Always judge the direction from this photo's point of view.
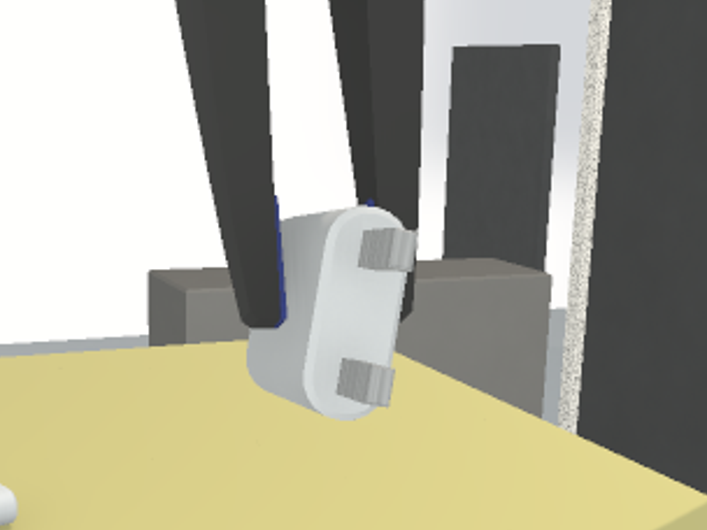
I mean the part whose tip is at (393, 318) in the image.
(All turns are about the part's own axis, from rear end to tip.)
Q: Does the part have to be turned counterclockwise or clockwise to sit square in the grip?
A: Counterclockwise
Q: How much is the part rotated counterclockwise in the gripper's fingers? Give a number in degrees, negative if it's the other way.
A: -10
